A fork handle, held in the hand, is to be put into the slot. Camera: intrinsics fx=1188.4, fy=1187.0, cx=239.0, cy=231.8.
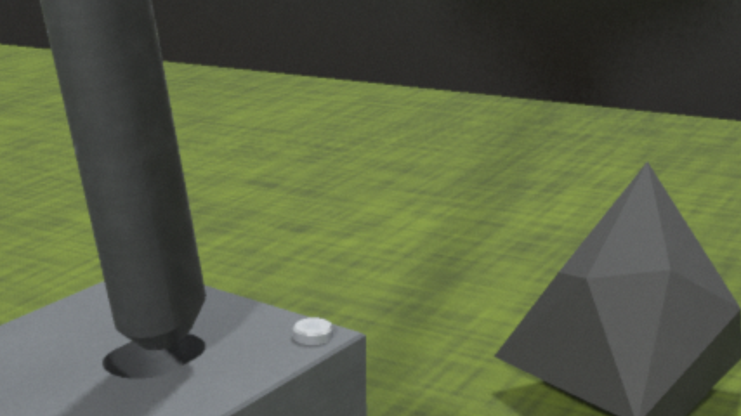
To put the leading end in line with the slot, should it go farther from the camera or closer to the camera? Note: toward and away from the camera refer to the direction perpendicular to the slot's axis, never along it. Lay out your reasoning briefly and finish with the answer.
Leading end at (165, 333), slot at (154, 354)
Gap along the axis ≈ 4.0 mm
Pushed straight in, it lands at (167, 358)
Its miss has a component of 5.9 px closer to the camera
Scale that way ≈ 3.05 px/mm
Offset = 5.9 / 3.05 = 1.9 mm
Answer: farther
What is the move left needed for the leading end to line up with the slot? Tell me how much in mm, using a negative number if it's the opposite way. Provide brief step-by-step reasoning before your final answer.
Leading end at (165, 333), slot at (154, 354)
Gap along the axis ≈ 4.0 mm
Pushed straight in, it lands at (167, 358)
Its miss has a component of 12.6 px right
Scale that way ≈ 6.98 px/mm
Offset = 12.6 / 6.98 = 1.8 mm
Answer: 1.8
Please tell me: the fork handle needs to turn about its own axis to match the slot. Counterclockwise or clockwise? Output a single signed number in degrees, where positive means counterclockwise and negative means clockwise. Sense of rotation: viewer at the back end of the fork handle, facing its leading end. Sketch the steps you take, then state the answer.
Across its leading end, its midline runs from (147, 330) to (184, 336)
Matched to the slot, that would run from (149, 328) to (181, 338)
So it's rolled about 10° counterclockwise
Answer: -10
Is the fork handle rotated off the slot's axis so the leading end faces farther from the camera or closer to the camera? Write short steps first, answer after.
If it were straight, the fork handle would be seen about 65° from end-on
It's seen about 60° from end-on
Its back end leans 65 - 60 = 5° closer to the camera, so its leading end points farther from the camera
Answer: farther
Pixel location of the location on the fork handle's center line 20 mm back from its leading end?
(139, 207)
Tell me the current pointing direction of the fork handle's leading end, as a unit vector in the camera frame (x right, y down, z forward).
[0.15, 0.89, 0.44]
